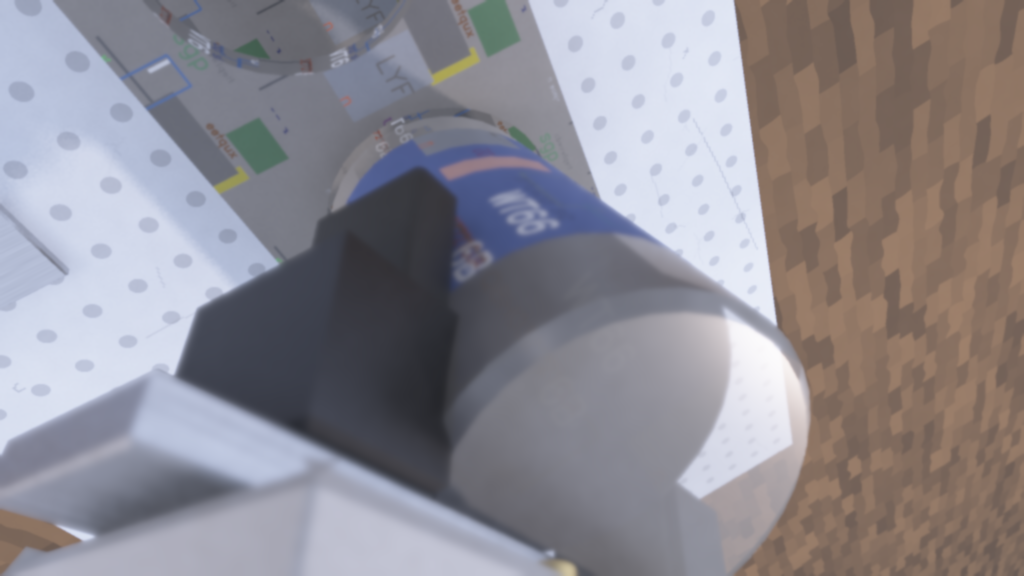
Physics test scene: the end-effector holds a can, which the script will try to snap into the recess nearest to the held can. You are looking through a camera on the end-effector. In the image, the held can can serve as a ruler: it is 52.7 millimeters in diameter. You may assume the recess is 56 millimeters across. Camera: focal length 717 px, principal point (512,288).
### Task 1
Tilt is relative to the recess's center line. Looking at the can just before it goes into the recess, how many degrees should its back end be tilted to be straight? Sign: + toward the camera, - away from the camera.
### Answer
-14°

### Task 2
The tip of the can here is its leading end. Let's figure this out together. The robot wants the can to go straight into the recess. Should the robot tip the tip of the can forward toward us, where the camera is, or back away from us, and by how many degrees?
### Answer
Forward toward us, 14 degrees.

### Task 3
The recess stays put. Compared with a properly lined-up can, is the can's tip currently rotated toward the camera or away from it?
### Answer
The tip is rotated 14° away from the camera.

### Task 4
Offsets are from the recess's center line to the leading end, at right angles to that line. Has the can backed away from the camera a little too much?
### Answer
No

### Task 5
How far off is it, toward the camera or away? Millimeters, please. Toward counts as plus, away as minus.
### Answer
+2.8 mm

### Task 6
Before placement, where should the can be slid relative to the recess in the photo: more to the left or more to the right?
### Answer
It should be slid more to the right.

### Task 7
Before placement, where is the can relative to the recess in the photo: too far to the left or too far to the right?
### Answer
It's too far to the left.

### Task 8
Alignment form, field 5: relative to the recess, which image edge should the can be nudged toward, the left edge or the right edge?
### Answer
Right edge

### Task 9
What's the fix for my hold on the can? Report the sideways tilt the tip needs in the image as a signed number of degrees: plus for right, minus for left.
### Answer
6°

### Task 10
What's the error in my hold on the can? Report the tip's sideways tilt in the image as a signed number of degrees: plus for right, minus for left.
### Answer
-6°
